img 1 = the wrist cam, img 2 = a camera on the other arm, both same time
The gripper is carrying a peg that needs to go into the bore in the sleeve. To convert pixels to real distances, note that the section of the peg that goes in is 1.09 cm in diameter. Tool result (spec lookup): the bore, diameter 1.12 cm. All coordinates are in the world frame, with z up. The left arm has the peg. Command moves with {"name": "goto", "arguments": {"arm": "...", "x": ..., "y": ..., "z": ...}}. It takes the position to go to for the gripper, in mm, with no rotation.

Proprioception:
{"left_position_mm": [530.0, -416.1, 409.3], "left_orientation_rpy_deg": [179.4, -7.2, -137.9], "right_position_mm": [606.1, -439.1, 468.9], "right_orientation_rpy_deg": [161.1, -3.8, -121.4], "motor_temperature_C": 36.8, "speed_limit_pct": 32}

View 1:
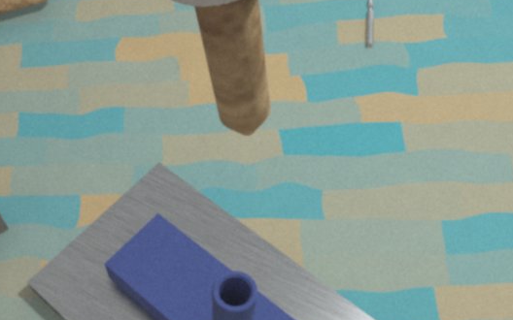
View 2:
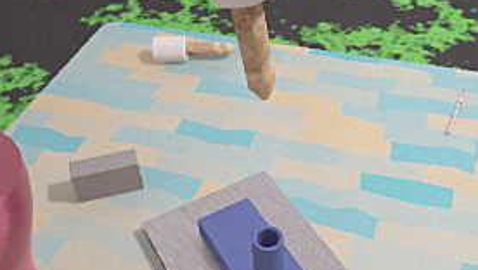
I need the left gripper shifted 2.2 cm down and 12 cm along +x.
{"name": "goto", "arguments": {"arm": "left", "x": 650.0, "y": -416.1, "z": 387.3}}
